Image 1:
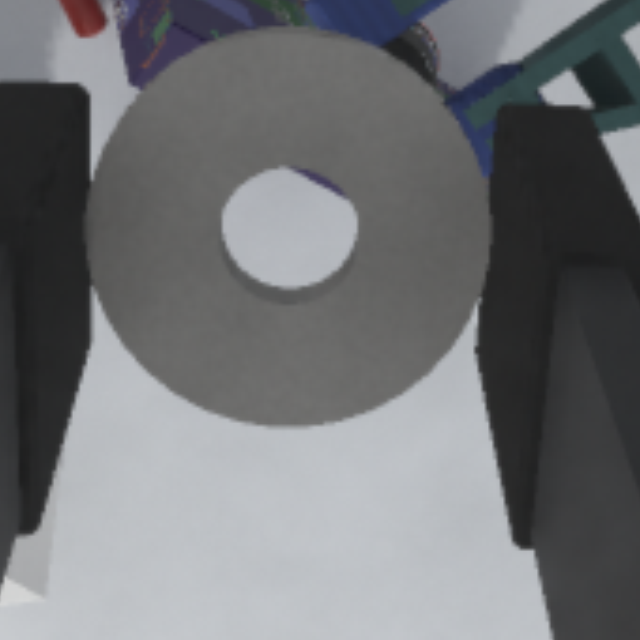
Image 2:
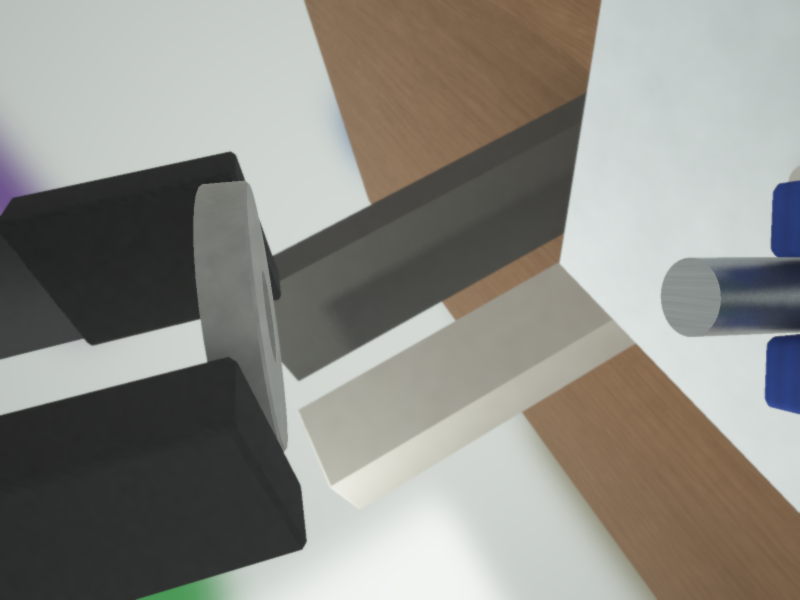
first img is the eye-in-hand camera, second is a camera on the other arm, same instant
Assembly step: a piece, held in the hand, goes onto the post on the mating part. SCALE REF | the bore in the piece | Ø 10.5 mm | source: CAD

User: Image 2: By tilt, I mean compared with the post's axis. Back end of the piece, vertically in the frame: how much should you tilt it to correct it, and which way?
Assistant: 7°, up

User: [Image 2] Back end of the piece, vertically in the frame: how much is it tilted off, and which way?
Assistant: 7°, down

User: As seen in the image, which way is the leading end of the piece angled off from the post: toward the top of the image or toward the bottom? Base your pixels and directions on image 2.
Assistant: top

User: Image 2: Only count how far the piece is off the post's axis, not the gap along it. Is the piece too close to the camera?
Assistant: No.

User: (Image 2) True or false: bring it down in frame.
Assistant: False

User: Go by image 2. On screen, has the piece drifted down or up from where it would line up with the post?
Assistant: Down
